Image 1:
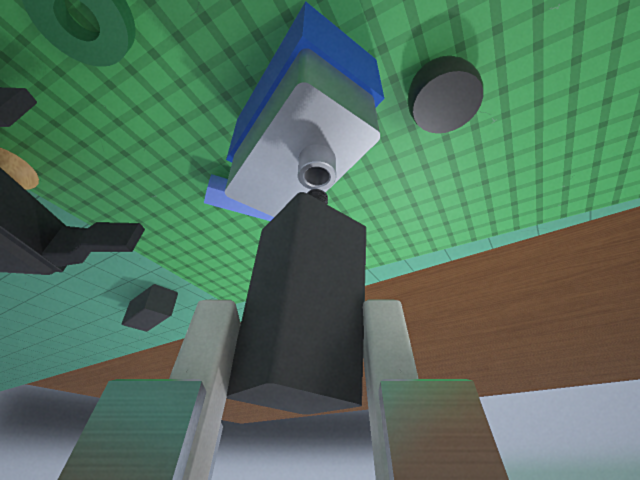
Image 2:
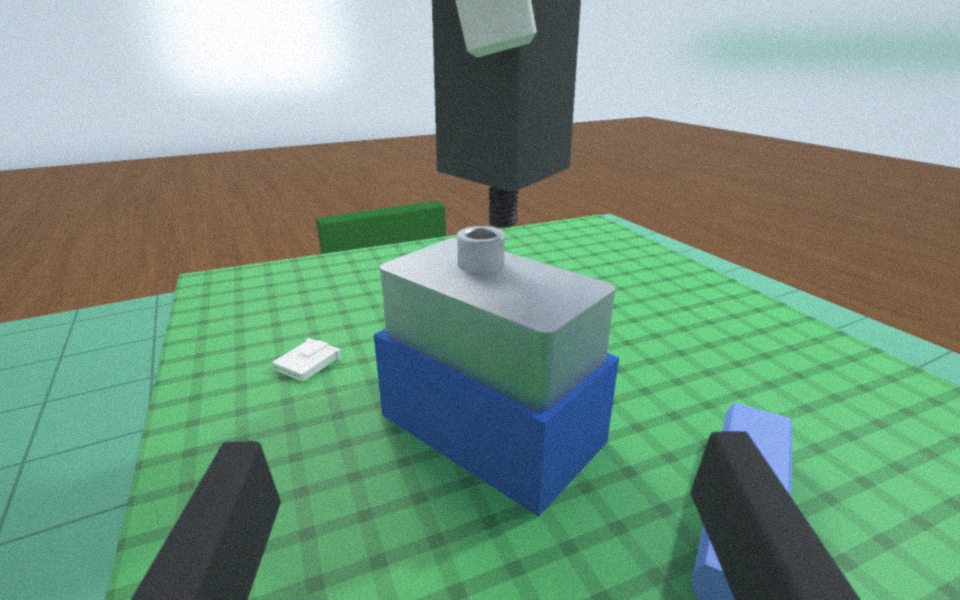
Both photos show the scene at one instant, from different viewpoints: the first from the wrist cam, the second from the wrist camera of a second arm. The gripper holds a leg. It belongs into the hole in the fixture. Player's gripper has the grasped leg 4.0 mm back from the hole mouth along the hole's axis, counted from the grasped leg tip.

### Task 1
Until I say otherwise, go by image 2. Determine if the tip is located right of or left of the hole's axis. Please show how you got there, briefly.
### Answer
Tip at (502, 222), hole at (480, 233)
Gap along the axis ≈ 4.0 mm
Pushed straight in, it lands at (502, 234)
Its miss has a component of 21.6 px right
Scale that way ≈ 2.92 px/mm
Offset = 21.6 / 2.92 = 7.4 mm
Final answer: right
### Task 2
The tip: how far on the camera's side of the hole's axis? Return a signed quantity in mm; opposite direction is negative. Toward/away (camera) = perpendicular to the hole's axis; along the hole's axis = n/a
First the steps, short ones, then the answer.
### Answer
Image 2: tip at (502, 222), hole at (480, 233)
Image 1: tip at (317, 196), hole at (316, 177)
Let g be the gap along the axis, d the offset away from image 2's camera, and s the offset to the right in image 2
s ≈ 7.4 mm
In image 2 it looks 3.6 mm out along the axis: 0.94 g + 0.33 d - 0.01 s = 3.6
In image 1 it looks 0.2 mm across the axis (right is positive): 1.0 d + 0.09 s = 0.2
Solving: g = 4.1 mm, d = -0.5 mm
Final answer: 0.5
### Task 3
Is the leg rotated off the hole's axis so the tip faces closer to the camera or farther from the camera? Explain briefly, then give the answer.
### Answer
If it were straight, the leg would be seen about 72° from end-on
It's seen about 67° from end-on
Its rear end leans 72 - 67 = 5° closer to the camera, so its tip points farther from the camera
Final answer: farther
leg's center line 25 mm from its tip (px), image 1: (311, 242)
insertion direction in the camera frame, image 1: [0.00, -0.80, 0.60]
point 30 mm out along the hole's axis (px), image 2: (480, 143)
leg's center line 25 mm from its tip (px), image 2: (504, 148)
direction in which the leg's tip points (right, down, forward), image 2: [0.01, 0.85, 0.52]
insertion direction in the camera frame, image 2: [0.00, 0.89, 0.45]
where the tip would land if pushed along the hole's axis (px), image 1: (317, 189)
